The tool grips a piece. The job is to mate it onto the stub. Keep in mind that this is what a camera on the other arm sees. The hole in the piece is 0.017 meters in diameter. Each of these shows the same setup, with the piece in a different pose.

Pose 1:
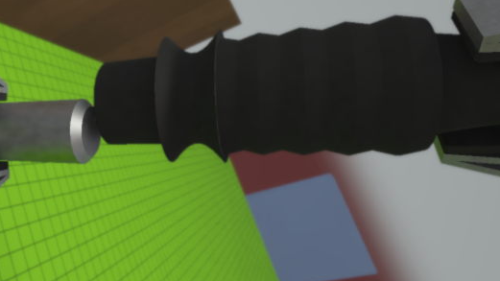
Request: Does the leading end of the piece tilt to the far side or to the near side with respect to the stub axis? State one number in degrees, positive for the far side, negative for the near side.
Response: 0
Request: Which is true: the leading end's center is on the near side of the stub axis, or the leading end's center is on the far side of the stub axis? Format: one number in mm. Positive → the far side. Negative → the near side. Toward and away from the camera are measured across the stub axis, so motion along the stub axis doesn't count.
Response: 7.8
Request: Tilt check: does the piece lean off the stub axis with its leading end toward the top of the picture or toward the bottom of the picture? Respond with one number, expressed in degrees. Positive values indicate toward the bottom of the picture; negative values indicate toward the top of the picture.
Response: 1
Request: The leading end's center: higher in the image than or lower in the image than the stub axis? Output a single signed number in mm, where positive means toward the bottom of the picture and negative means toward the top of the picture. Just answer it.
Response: -7.1
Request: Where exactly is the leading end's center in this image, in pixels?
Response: (109, 103)

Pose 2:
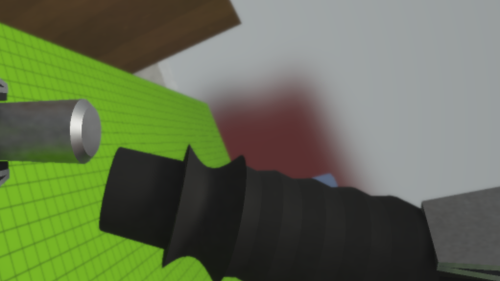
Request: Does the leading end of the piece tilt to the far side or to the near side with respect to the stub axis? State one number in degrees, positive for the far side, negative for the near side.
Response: -14
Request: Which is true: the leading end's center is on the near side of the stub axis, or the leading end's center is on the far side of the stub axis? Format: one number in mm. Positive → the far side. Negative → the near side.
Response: 4.5
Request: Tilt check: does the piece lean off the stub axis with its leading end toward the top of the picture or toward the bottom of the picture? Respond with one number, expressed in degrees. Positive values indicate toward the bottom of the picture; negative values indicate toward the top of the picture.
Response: -11
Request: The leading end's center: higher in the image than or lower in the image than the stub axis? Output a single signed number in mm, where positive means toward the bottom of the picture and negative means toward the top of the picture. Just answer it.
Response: 14.2
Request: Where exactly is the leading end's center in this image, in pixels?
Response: (109, 188)

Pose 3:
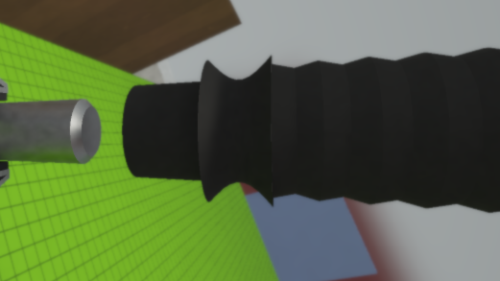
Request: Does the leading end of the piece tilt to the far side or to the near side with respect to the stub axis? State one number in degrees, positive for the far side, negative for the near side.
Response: 0
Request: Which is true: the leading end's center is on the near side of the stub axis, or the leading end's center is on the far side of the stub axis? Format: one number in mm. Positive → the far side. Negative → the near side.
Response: 0.0
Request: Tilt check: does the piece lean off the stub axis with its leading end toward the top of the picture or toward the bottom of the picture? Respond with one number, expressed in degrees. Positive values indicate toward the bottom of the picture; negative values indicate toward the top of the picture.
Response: 0
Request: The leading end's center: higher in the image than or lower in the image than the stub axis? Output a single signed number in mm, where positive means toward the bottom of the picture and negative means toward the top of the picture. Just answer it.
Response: 0.0
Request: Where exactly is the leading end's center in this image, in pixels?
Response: (136, 131)

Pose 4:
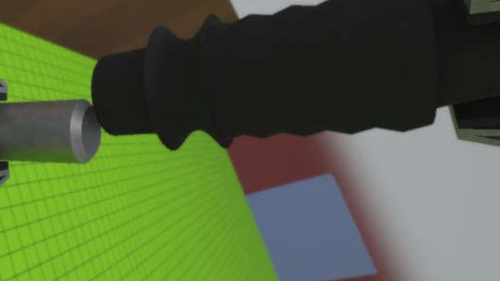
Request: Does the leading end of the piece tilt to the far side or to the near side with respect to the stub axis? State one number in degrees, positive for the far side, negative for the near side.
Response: 7
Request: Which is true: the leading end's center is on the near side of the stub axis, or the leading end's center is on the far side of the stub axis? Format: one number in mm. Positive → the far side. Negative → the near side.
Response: 9.9
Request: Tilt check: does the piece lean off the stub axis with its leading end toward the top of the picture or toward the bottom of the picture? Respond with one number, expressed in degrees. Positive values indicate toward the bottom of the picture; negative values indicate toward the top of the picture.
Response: 4
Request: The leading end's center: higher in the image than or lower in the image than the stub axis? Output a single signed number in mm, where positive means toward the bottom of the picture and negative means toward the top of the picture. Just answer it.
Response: -9.1
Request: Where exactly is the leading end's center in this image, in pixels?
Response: (111, 95)
